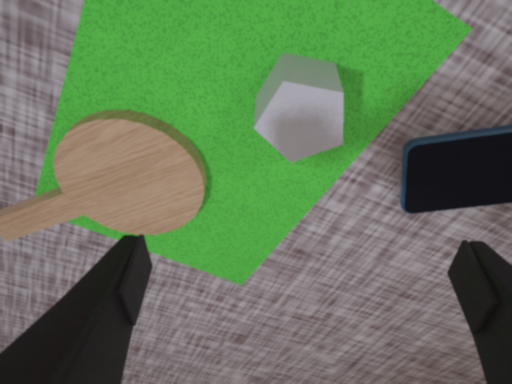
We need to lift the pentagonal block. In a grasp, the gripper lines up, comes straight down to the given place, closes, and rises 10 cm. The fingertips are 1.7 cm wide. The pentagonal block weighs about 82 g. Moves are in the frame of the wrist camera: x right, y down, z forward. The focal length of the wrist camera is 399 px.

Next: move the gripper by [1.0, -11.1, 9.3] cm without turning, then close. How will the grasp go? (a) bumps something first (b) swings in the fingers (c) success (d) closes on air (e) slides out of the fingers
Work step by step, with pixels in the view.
Open fingertips: [209, 36] and [391, 36]
Their height above the table: 2.1 cm
Way in: clear.
Between the pads: nothing. They close 0.9 cm to the side of it.
Answer: d

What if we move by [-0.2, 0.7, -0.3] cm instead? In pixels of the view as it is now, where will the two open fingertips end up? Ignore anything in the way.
[139, 273] and [451, 279]

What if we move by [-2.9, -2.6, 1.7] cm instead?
[86, 176] and [355, 179]

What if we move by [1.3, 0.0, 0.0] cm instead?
[185, 250] and [491, 256]

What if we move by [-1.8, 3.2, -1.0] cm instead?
[85, 353] and [412, 362]
